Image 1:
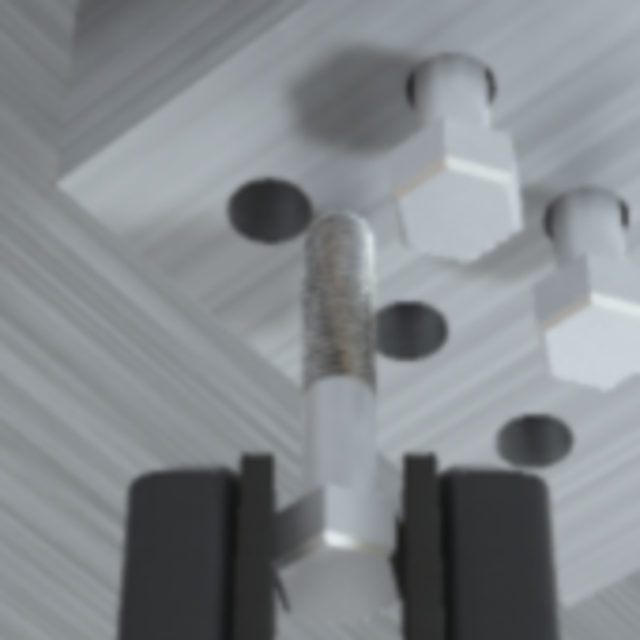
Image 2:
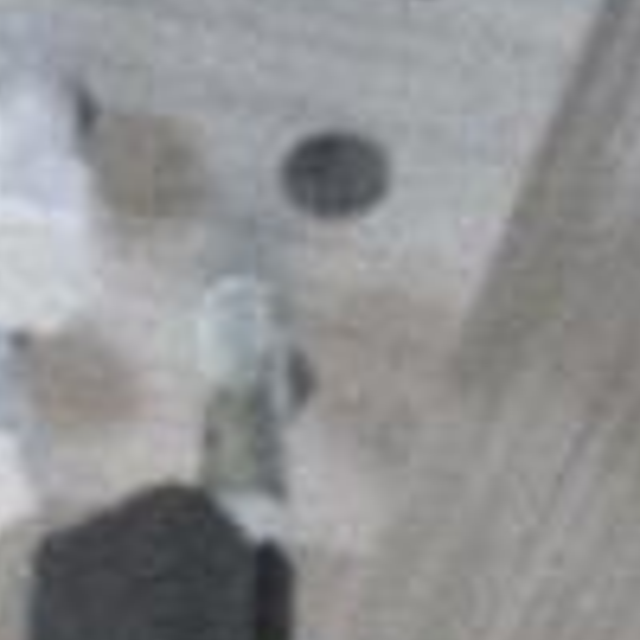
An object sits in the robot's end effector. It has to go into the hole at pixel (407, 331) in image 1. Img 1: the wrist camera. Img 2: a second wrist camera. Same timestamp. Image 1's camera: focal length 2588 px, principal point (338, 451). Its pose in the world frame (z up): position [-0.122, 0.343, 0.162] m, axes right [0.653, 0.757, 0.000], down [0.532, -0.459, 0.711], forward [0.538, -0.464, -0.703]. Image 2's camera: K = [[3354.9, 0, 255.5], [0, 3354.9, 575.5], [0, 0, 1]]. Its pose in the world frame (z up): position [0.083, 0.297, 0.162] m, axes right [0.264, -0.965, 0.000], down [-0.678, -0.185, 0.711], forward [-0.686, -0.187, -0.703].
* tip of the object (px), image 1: (339, 237)
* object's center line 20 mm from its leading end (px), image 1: (339, 438)
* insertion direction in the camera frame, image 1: [0.00, -0.71, 0.70]
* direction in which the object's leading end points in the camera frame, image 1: [0.00, -0.71, 0.70]
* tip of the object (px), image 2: (246, 311)
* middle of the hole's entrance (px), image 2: (337, 176)
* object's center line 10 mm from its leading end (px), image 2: (245, 436)
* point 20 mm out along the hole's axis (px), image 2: (344, 436)
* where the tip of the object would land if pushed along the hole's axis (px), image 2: (246, 309)
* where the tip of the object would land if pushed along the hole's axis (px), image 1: (339, 236)

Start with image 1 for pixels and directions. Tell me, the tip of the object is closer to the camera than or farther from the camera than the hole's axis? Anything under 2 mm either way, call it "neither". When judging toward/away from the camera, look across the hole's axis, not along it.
closer

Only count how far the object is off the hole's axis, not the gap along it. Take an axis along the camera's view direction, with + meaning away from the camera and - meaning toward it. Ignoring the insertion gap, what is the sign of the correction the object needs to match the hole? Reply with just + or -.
+

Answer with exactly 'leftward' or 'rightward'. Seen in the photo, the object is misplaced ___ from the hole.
leftward

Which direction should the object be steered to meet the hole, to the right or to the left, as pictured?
It should be steered to the right.
